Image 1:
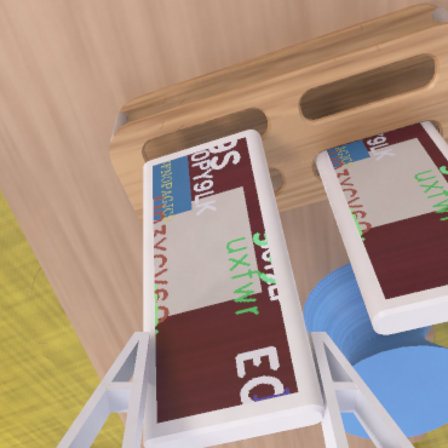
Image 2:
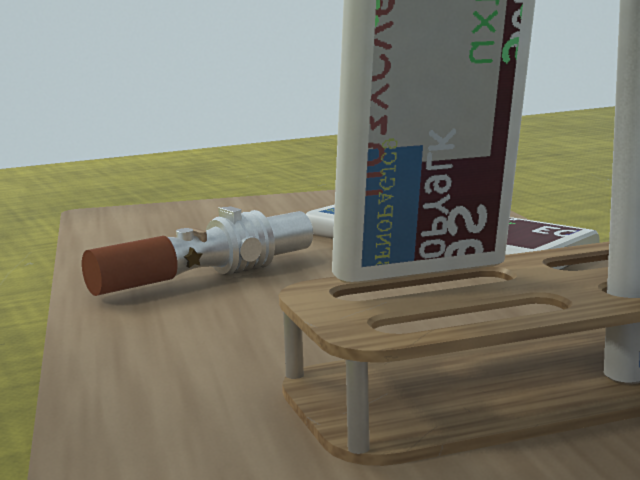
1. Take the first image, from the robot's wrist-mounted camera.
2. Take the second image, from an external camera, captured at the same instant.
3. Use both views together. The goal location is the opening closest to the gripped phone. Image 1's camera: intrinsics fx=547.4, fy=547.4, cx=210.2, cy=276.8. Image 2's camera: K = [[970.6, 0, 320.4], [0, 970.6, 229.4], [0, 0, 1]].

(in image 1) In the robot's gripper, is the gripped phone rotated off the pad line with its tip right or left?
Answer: Left
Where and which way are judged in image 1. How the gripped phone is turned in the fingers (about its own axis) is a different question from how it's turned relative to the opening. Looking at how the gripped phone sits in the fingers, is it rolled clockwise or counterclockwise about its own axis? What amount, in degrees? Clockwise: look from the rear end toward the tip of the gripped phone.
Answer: Counterclockwise, 17°
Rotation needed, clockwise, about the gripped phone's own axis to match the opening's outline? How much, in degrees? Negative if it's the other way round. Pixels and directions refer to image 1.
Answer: 0
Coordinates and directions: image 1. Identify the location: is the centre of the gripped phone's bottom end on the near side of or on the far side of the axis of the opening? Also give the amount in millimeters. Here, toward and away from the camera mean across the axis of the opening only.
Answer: Far side, 3.3 mm
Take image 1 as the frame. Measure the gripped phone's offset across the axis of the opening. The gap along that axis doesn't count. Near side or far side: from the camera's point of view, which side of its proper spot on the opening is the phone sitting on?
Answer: Far side
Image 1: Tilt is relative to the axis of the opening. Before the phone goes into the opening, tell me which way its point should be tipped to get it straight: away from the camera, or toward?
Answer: Away
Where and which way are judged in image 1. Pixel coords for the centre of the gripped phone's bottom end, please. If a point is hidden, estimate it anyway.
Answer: [201, 154]
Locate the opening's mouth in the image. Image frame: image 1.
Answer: [205, 140]
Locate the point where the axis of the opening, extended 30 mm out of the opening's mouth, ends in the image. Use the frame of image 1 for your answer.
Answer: [206, 178]
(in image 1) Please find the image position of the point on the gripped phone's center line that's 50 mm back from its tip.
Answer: [211, 244]
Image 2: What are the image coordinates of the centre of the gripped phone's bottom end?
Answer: [419, 268]
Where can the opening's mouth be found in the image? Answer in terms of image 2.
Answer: [424, 282]
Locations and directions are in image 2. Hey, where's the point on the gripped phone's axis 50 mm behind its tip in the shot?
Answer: [434, 83]
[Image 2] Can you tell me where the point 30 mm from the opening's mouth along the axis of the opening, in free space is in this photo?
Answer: [424, 173]
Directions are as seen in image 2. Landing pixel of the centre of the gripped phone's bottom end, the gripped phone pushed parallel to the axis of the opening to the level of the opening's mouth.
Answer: [419, 286]
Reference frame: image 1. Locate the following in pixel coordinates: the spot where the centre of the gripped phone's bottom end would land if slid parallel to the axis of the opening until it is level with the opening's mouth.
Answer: [201, 148]
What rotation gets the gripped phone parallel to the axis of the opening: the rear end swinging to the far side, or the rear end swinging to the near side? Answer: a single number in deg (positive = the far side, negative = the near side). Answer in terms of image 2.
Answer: 9
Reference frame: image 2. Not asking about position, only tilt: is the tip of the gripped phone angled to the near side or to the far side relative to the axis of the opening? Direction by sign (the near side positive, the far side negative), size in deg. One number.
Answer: -9
